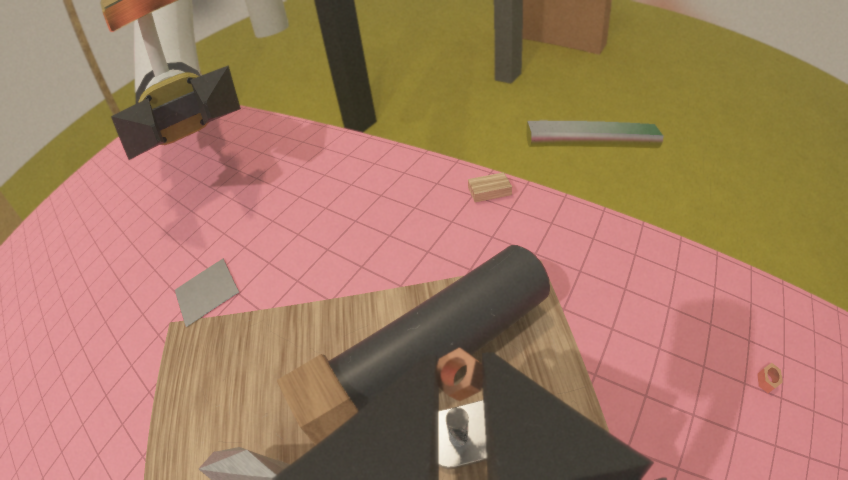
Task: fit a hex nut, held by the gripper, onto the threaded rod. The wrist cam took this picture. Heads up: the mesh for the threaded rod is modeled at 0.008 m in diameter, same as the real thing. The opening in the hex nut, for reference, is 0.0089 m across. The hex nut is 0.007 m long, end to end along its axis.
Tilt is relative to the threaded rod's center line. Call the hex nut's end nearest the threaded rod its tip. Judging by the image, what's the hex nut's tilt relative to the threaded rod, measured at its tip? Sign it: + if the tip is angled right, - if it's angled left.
31°
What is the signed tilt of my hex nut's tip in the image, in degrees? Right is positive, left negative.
31°
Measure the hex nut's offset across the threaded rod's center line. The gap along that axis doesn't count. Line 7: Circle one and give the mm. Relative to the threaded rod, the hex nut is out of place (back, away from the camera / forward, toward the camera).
Back, away from the camera, 7 mm
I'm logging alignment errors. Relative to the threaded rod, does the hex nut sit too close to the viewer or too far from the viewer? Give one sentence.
It sits too far from the viewer.
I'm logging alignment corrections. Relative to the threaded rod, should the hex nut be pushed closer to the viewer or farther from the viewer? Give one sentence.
It should be pushed closer to the viewer.
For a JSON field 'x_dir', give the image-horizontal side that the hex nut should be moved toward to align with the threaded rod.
left
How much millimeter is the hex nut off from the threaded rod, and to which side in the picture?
3 mm to the right
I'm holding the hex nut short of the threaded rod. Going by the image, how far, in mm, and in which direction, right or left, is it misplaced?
3 mm, right
